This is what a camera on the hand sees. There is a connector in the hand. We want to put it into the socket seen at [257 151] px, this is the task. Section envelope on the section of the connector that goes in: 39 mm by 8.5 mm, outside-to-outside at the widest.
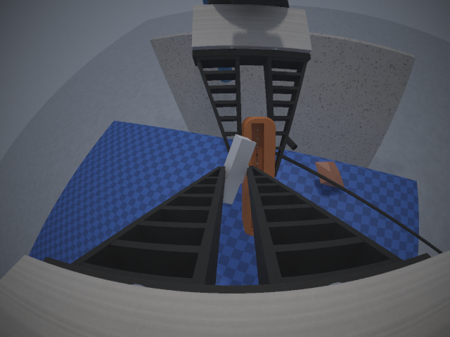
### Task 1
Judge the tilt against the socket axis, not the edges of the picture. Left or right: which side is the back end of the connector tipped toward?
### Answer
Right

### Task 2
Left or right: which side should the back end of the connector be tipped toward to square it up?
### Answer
Left

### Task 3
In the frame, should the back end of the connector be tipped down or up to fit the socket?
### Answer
up

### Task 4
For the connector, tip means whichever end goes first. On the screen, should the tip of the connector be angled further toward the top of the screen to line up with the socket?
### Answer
No

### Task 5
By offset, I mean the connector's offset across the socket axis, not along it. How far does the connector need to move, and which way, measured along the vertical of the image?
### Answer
6 mm toward the top

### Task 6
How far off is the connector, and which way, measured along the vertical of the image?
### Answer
6 mm toward the bottom

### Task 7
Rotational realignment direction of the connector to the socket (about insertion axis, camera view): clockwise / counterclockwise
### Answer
counterclockwise

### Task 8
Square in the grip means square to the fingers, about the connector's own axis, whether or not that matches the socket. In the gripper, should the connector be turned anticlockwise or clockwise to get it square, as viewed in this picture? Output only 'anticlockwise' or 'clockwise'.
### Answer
anticlockwise

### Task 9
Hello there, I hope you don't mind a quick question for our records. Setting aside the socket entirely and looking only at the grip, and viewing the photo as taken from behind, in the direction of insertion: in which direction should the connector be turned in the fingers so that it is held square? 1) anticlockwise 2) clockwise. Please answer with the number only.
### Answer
1

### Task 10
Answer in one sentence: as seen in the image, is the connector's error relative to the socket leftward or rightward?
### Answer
Its error is leftward.

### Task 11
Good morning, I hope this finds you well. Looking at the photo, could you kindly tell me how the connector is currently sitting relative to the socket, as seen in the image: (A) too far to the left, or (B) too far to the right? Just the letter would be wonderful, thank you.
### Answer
A
